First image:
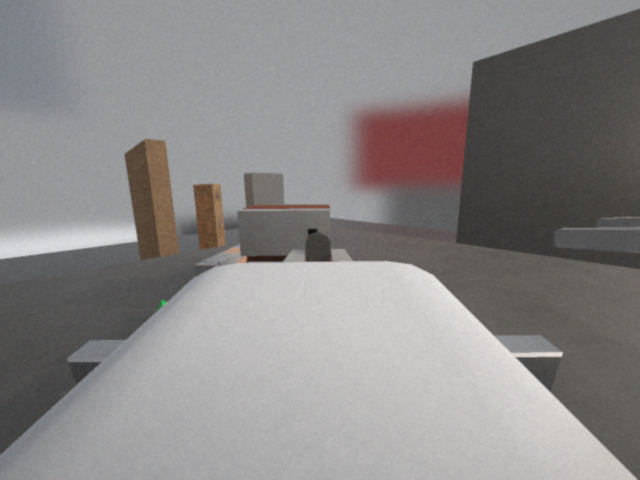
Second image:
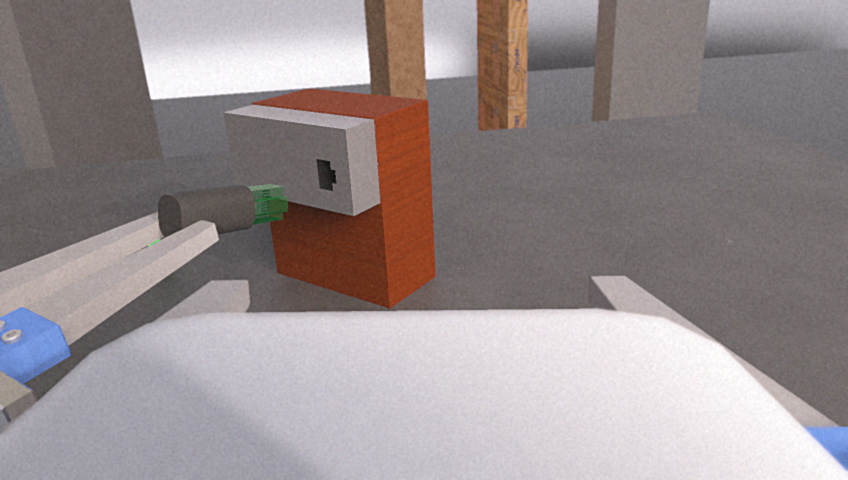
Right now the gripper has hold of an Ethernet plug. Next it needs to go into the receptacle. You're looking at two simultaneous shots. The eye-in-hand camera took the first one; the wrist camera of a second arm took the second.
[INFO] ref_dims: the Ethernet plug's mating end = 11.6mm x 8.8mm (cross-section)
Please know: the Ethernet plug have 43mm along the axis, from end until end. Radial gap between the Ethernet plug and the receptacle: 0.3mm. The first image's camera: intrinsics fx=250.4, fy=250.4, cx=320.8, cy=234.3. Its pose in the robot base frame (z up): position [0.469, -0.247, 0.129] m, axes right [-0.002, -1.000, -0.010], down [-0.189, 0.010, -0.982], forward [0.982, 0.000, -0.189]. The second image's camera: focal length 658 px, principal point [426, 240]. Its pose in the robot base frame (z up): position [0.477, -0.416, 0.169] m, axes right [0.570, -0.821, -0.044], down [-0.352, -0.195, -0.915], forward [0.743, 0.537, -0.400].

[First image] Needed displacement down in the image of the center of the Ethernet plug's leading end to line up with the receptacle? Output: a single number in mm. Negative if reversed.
-0.2
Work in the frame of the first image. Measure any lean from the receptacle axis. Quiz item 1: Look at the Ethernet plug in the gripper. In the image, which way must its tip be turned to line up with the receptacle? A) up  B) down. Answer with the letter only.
A
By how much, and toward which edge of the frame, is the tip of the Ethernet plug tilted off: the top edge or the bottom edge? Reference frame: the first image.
12° toward the bottom edge
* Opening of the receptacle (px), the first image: [312, 236]
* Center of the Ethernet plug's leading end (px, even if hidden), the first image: [319, 245]
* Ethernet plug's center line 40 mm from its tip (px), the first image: [318, 248]
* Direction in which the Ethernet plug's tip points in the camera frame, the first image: [0.00, 0.01, 1.00]
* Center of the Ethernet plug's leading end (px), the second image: [277, 201]
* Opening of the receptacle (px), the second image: [324, 175]
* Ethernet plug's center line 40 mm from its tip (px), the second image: [177, 216]
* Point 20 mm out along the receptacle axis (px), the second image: [287, 190]
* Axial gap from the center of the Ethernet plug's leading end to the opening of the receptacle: 30.0 mm
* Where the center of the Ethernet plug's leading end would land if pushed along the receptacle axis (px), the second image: [334, 177]
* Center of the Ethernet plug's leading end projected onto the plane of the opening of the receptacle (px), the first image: [319, 236]
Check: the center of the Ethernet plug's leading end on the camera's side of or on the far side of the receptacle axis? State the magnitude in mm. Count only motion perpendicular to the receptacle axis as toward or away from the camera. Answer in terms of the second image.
Camera's side, 4.6 mm
